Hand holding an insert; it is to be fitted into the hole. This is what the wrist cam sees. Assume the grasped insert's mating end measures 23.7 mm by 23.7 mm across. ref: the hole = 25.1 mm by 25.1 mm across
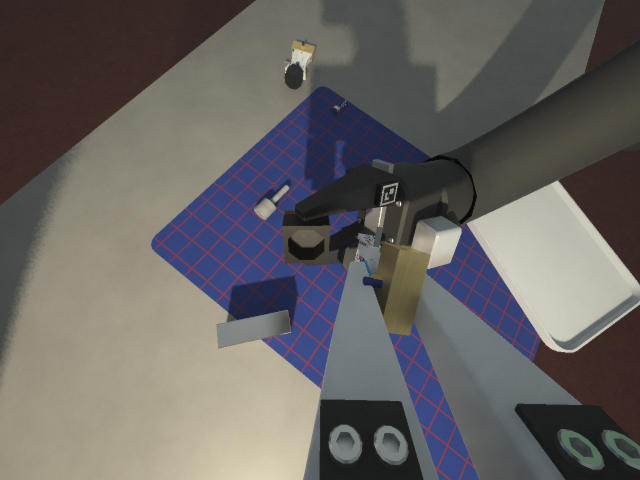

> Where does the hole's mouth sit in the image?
x=306, y=245
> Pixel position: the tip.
x=355, y=253
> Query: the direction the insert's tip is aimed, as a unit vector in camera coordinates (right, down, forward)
[-0.11, -0.16, 0.98]
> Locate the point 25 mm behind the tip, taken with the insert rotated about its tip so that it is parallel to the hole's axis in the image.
x=361, y=278
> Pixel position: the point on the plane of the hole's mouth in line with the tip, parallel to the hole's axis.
x=353, y=247
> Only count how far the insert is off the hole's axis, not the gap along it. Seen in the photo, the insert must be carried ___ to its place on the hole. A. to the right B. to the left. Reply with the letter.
B
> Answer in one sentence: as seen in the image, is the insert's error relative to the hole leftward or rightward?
Its error is rightward.
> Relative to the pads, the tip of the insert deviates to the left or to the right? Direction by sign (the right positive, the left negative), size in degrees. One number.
-7
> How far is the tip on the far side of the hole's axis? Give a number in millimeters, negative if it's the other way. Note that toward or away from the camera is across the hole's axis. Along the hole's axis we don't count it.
6
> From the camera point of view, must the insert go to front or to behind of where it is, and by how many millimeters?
To front, 6 mm
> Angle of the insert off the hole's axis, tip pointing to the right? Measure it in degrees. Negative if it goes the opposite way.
-8
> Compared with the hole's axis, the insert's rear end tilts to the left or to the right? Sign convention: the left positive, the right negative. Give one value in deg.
-8
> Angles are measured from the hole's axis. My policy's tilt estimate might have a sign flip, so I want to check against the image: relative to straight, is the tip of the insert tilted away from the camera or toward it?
The tip is tilted away from the camera.
